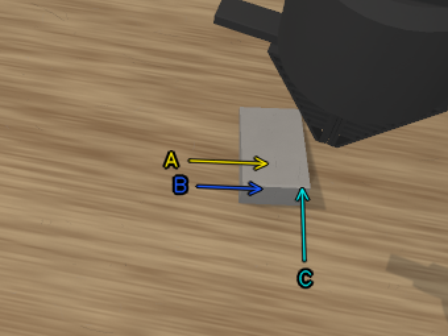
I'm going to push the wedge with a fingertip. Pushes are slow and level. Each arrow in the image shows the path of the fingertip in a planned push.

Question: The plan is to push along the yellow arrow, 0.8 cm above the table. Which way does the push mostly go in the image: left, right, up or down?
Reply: right

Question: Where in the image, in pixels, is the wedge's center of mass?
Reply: [272, 162]

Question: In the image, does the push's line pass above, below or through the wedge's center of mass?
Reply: Through it

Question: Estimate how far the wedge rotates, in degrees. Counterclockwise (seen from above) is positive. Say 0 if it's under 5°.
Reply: 0
